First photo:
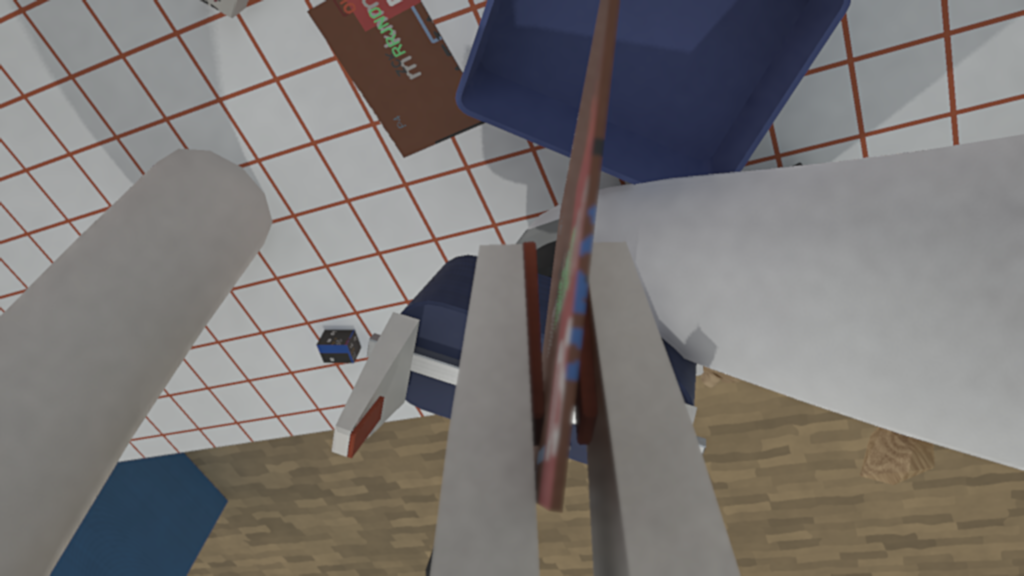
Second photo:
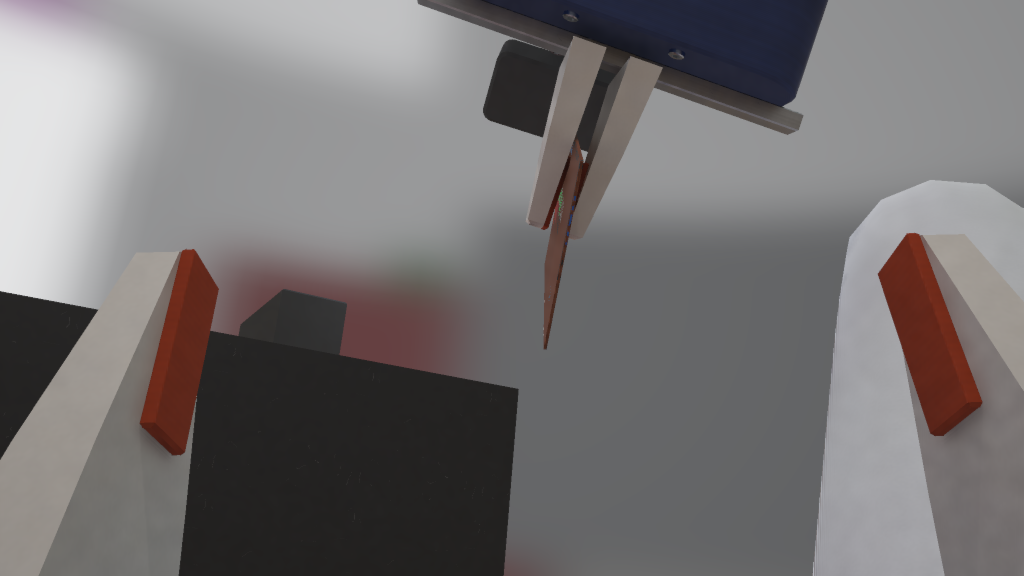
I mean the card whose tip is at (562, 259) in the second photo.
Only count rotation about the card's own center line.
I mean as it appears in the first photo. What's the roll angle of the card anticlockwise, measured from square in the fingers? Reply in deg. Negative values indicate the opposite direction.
-9
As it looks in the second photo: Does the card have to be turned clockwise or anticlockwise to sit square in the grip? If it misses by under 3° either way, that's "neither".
clockwise
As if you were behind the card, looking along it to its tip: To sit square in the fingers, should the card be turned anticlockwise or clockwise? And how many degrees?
9° anticlockwise
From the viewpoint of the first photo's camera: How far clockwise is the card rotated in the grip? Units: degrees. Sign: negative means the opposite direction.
9
